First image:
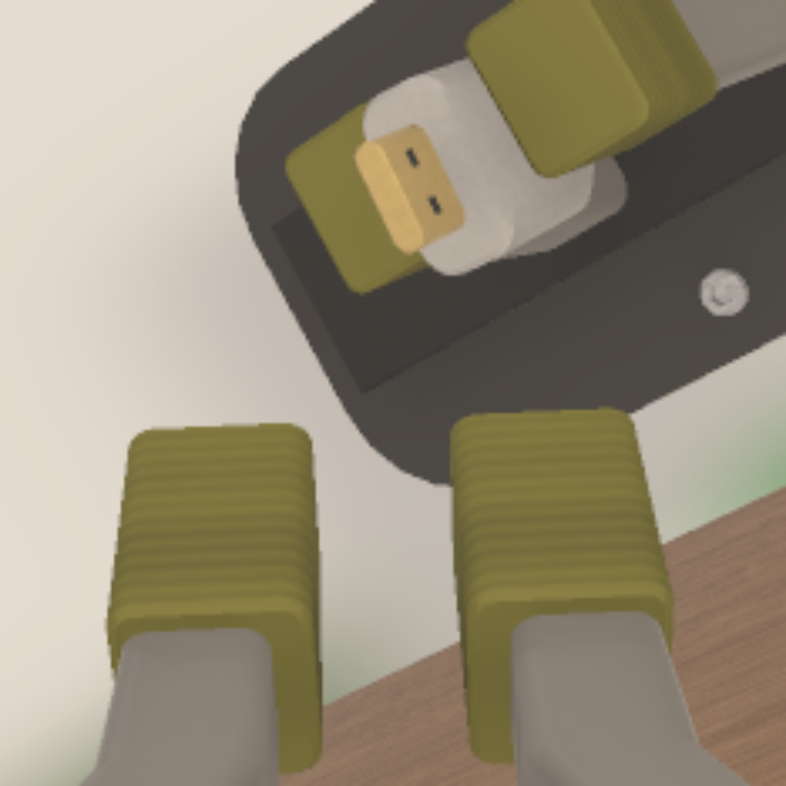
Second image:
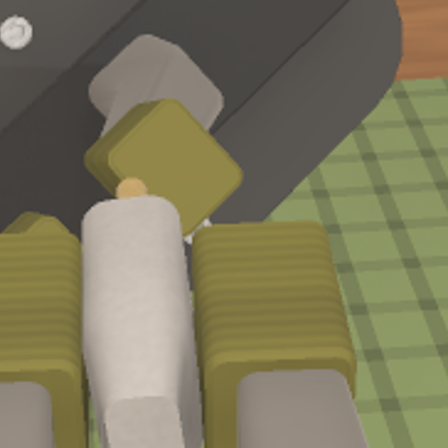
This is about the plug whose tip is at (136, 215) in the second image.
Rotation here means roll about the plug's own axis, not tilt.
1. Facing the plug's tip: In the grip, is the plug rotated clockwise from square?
Yes
